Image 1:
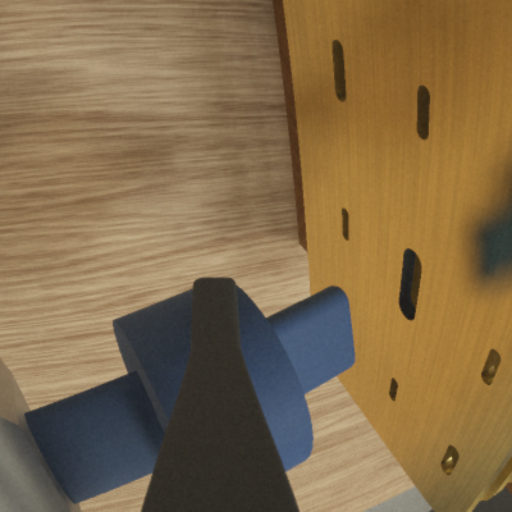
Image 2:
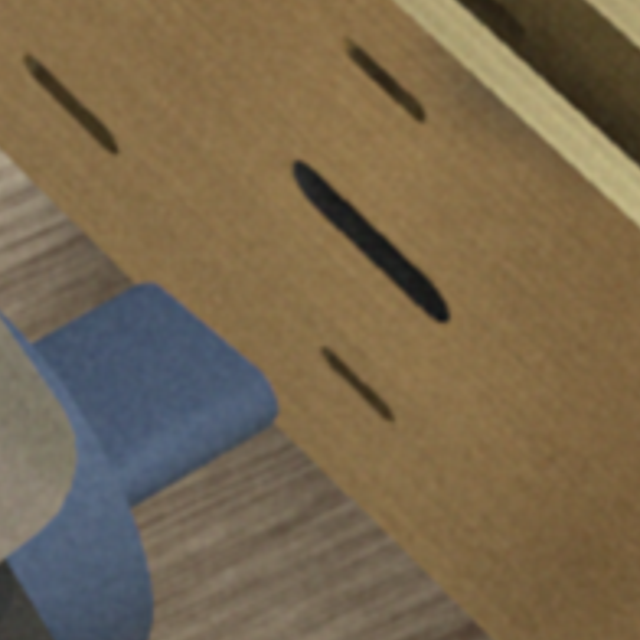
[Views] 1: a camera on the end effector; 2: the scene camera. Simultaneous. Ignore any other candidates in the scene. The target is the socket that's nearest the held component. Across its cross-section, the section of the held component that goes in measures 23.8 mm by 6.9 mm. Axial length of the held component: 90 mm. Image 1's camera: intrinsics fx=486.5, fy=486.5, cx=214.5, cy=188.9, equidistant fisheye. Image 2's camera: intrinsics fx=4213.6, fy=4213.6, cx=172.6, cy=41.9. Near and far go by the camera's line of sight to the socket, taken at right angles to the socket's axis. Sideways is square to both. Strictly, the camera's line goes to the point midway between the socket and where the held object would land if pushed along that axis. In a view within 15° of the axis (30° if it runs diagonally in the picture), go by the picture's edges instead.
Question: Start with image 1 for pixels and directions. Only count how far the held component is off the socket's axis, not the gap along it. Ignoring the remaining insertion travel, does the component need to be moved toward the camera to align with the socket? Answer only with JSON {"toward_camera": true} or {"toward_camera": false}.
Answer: {"toward_camera": false}
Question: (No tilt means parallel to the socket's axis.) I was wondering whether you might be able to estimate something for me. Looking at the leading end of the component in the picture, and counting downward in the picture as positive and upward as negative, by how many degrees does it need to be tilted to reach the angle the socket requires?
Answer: +4°
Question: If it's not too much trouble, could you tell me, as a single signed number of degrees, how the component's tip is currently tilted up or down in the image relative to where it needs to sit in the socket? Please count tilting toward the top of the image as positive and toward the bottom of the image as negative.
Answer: +4°
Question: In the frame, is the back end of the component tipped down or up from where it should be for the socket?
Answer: down
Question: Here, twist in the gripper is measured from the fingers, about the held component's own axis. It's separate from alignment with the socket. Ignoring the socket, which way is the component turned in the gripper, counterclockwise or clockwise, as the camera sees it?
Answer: It's turned counterclockwise in the gripper.
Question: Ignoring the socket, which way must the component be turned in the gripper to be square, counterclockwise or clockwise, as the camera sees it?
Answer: It must be turned clockwise in the gripper.
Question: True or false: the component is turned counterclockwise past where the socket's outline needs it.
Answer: True
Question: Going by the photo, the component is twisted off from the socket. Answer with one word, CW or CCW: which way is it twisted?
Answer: CCW
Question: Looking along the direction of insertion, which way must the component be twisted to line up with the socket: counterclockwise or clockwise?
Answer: clockwise
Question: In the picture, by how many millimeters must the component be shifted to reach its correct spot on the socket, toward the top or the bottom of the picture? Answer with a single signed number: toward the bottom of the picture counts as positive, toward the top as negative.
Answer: -1.9 mm
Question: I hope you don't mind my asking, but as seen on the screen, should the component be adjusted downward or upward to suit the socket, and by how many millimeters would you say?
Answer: Upward, 1.9 mm
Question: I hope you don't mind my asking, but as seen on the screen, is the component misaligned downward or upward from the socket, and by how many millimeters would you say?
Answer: Downward, 1.9 mm
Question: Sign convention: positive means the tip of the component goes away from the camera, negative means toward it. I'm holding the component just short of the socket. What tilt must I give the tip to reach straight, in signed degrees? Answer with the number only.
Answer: -9
